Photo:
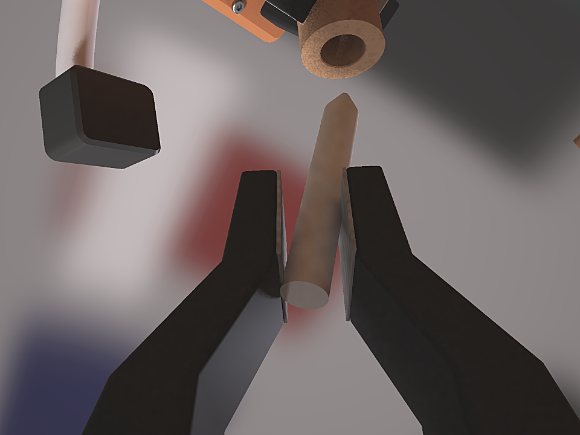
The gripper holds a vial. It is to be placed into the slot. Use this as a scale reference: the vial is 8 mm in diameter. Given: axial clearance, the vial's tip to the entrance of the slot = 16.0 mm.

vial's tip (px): (344, 96)
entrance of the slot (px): (343, 51)
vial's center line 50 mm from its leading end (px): (310, 264)
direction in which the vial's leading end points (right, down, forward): [0.19, -0.73, 0.66]
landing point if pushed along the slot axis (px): (336, 43)
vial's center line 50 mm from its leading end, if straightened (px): (377, 304)
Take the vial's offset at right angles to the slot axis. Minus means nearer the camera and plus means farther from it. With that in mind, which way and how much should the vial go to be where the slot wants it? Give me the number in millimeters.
+3.4 mm
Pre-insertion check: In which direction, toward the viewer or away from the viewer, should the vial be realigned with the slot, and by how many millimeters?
Away from the viewer, 3.4 mm
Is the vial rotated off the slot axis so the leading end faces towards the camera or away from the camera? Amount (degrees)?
away, 22.2°
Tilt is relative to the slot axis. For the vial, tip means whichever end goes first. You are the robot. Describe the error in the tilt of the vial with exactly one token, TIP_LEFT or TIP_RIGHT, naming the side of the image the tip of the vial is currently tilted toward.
TIP_RIGHT
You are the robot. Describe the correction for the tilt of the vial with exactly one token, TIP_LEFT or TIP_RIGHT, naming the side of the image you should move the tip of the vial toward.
TIP_LEFT
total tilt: 24.8°
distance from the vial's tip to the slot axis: 3.7 mm
